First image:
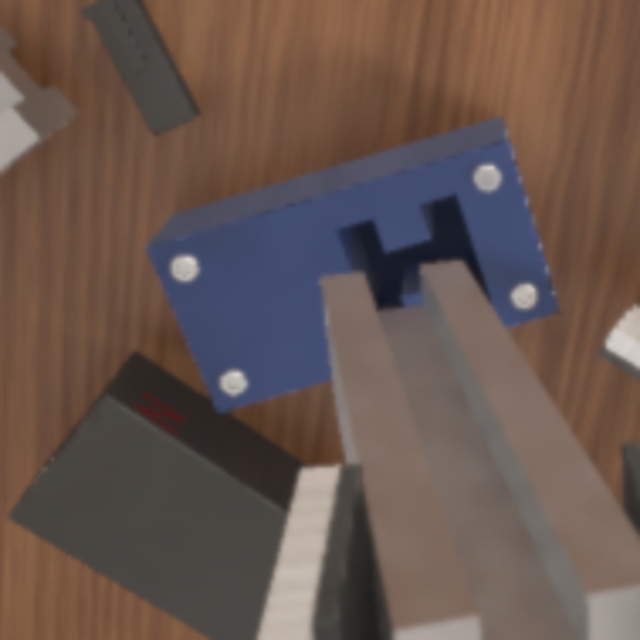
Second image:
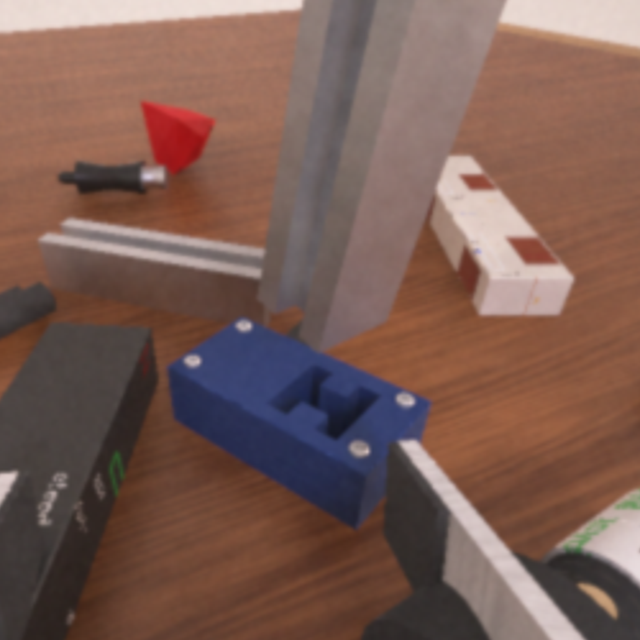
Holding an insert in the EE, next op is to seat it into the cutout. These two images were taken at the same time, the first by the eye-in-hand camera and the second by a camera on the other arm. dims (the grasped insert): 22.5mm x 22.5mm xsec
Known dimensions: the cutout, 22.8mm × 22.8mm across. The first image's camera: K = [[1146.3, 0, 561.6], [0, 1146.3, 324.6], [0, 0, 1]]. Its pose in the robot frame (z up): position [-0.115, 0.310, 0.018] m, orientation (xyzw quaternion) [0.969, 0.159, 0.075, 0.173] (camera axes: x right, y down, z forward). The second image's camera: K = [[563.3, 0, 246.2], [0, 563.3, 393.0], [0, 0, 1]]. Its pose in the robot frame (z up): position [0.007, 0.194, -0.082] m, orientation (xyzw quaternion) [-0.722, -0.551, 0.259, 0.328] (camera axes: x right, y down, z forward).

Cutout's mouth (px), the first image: (416, 268)
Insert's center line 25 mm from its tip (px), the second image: (346, 217)
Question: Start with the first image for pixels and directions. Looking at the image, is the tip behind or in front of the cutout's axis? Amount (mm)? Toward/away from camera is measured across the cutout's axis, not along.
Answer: Behind, 2 mm
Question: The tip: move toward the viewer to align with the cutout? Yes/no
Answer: Yes
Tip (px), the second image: (321, 310)
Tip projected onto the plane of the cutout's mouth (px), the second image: (314, 398)
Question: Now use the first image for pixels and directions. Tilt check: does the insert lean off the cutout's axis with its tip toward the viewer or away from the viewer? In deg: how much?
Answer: Away, 3.2 deg
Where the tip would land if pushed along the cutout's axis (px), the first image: (405, 278)
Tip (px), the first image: (398, 334)
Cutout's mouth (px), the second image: (324, 399)
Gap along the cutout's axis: 28 mm
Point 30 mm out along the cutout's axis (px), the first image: (410, 327)
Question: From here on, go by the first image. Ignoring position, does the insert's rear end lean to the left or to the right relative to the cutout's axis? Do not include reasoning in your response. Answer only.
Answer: Right
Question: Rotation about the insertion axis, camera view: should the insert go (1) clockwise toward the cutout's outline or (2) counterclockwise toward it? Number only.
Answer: 2
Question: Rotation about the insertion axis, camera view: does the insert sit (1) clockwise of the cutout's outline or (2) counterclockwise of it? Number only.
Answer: 1
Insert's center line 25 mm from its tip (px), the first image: (419, 392)
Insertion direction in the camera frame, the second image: [0.01, 0.76, 0.65]
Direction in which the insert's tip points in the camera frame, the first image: [-0.25, -0.32, 0.91]
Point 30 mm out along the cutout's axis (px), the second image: (333, 305)
